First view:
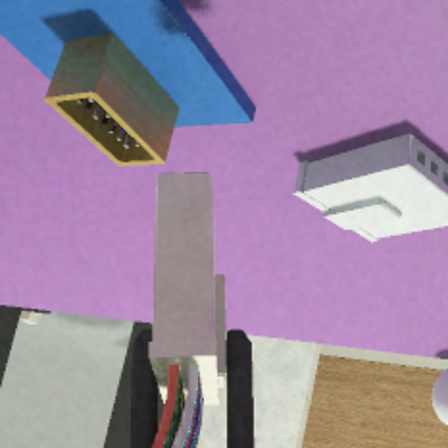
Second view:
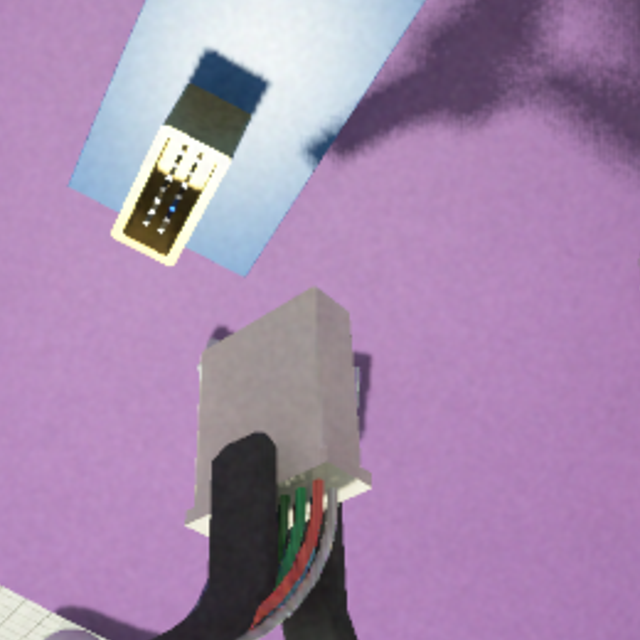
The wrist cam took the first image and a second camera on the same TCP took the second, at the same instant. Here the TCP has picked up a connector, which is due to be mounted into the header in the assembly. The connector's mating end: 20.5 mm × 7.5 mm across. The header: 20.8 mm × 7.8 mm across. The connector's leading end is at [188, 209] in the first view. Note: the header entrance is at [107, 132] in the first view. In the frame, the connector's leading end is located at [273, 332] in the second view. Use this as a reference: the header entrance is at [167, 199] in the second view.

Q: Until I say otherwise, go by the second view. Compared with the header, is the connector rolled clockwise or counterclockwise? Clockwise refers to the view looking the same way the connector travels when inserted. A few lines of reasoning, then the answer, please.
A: Across its leading end, its midline runs from [218, 364] to [333, 298]
Matched to the header, that would run from [243, 375] to [307, 285]
So it's rolled about 24° clockwise
=> Clockwise
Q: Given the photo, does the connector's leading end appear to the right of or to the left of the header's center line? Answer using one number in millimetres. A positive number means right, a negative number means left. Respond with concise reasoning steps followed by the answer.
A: Leading end at [273, 332], header at [167, 199]
Gap along the axis ≈ 15.4 mm
Pushed straight in, it lands at [297, 259]
Its miss has a component of 143.4 px right
Scale that way ≈ 6.96 px/mm
Offset = 143.4 / 6.96 = 20.6 mm
=> 20.6
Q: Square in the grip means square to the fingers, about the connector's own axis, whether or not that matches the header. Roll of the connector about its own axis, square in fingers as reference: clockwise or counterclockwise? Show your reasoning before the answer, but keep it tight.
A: Across its leading end, its midline runs from [218, 364] to [333, 298]
Square in the fingers, that would run from [215, 362] to [336, 300]
So it's rolled about 3° counterclockwise
=> Counterclockwise
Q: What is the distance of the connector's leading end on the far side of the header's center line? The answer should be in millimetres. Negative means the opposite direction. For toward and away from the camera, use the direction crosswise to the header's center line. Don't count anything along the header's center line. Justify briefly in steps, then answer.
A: The second view: leading end at [273, 332], header at [167, 199]
The first view: leading end at [188, 209], header at [107, 132]
Let g be the gap along the axis, d the offset away from the second view's camera, and s the offset to the right in the second view
s ≈ 20.6 mm
In the second view it looks 9.1 mm out along the axis: 0.66 g + 0.74 d - 0.09 s = 9.1
In the first view it looks 14.6 mm across the axis (right is positive): 0.74 d + 0.68 s = 14.6
Solving: g = 15.7 mm, d = 0.8 mm
=> 0.8
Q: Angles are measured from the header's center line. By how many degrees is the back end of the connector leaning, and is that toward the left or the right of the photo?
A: 14°, toward the right.
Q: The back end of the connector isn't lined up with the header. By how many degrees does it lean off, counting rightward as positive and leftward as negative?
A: +14°
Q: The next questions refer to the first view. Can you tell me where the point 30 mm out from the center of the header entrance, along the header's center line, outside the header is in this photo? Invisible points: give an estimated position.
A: [58, 297]
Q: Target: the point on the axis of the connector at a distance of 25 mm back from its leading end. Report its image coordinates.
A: [187, 372]
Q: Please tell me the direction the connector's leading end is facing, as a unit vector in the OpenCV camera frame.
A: [0.00, -0.94, 0.35]
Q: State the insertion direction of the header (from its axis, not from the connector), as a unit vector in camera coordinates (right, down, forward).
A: [0.22, -0.95, 0.22]
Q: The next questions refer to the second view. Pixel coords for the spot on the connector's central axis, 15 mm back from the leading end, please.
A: [274, 426]
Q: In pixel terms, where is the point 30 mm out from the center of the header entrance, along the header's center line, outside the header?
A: [92, 345]
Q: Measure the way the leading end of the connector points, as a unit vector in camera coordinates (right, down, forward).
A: [-0.02, -0.73, 0.68]
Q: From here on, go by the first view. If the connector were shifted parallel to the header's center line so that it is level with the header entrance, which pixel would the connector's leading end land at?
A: [210, 120]
